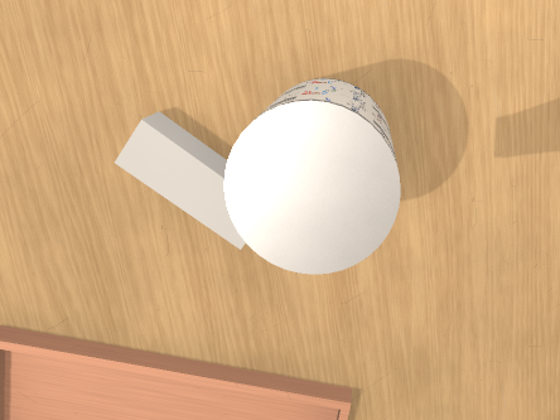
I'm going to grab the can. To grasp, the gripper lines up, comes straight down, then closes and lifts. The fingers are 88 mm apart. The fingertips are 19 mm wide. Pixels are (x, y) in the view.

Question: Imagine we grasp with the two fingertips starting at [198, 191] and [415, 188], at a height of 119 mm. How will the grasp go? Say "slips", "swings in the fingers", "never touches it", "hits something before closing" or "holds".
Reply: never touches it
